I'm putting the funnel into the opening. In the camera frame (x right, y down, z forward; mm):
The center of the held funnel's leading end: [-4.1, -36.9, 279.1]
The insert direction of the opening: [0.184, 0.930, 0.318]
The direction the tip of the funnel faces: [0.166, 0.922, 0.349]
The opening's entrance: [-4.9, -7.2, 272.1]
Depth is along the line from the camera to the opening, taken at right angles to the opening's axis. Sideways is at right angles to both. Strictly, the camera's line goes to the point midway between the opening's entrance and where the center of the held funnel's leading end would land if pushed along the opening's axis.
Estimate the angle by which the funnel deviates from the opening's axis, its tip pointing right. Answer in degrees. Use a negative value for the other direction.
-1
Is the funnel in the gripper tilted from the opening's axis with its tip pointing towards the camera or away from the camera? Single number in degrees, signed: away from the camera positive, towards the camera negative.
2
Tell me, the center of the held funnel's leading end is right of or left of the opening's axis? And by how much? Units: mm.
Right, 6.5 mm
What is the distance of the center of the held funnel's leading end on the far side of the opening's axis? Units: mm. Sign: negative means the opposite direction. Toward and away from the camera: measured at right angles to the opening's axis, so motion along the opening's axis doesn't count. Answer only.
15.9
